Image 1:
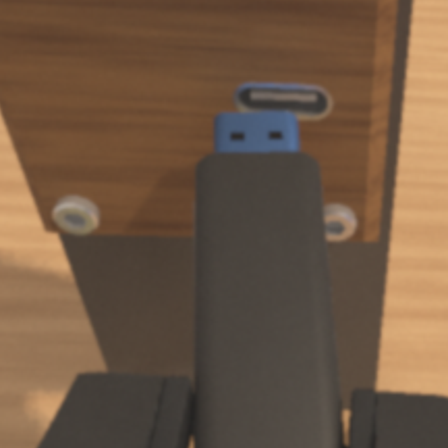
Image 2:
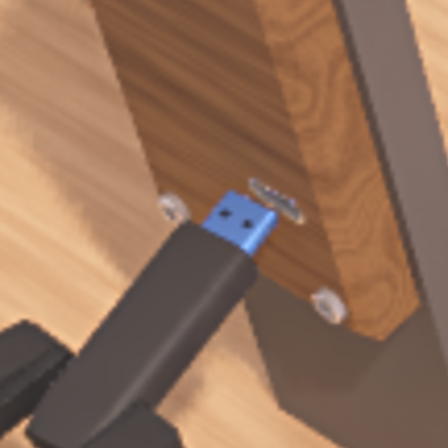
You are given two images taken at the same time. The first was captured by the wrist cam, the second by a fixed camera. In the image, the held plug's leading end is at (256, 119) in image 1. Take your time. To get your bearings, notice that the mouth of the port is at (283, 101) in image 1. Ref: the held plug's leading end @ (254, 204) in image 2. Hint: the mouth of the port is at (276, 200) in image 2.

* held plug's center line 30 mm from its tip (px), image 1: (268, 395)
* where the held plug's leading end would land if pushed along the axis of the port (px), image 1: (257, 108)
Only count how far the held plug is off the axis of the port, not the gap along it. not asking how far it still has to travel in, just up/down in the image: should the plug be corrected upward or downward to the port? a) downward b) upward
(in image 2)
a
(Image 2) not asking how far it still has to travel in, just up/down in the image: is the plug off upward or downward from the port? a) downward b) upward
b
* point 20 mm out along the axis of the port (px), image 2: (163, 296)
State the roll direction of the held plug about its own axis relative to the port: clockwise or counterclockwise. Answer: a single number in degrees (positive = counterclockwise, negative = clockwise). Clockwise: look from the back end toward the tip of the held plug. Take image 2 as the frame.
-1.9
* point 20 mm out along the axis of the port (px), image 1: (269, 245)
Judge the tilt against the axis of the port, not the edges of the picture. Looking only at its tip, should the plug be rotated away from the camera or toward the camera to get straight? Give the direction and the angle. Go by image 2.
Away from the camera, 3.8°
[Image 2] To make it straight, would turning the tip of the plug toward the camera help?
No
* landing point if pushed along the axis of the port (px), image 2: (263, 196)
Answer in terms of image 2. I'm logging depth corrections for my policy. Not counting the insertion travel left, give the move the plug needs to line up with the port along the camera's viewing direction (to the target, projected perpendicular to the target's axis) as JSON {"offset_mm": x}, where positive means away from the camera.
{"offset_mm": -2}
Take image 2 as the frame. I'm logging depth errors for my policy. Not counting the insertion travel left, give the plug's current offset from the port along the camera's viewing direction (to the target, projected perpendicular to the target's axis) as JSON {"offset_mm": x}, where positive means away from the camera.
{"offset_mm": 2}
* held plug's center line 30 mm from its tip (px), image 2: (113, 384)
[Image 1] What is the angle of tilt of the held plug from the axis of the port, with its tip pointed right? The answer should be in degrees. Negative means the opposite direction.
-7.1
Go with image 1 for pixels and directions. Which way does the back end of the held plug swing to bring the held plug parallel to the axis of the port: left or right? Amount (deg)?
left, 7.1 deg
